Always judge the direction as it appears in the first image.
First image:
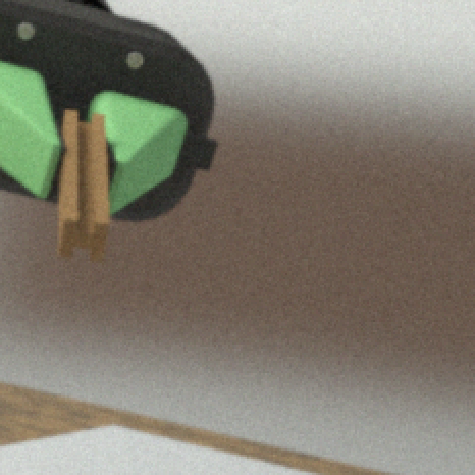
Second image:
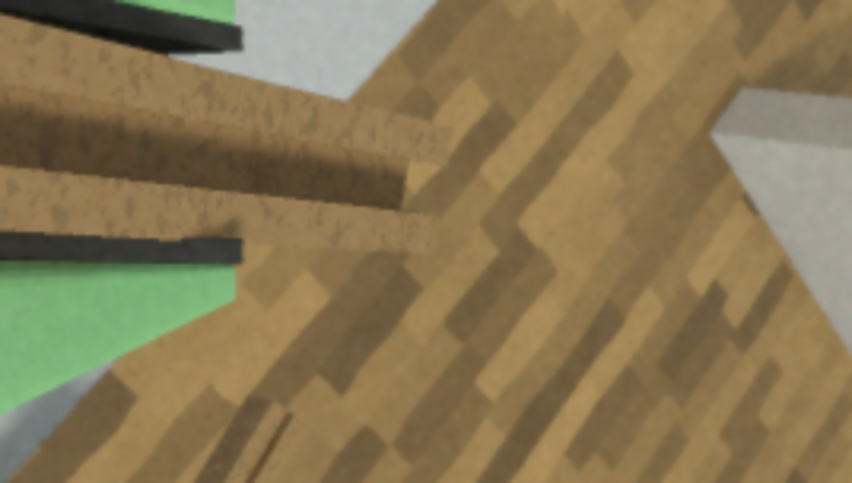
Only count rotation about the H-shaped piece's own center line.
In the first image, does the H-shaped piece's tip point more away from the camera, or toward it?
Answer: Toward
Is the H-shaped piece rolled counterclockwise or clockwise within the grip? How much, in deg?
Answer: Counterclockwise, 9 deg
